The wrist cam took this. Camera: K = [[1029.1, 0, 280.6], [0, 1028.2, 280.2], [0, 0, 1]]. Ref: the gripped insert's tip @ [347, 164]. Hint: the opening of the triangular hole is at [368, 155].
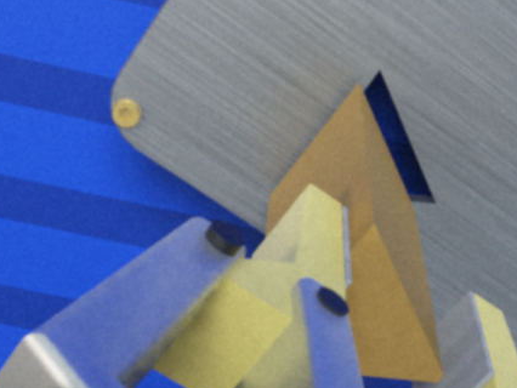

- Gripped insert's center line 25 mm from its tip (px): [351, 221]
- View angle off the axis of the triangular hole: 18°
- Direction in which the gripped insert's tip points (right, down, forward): [0.03, -0.50, 0.87]
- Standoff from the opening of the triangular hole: 3.0 mm
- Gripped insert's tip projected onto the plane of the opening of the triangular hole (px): [346, 160]

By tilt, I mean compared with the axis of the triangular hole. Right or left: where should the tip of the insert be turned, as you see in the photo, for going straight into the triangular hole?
left

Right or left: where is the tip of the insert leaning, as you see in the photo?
right

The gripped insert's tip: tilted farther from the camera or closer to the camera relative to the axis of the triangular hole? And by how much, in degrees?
5° closer

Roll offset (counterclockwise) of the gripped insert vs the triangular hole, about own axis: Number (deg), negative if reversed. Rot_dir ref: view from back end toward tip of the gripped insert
0
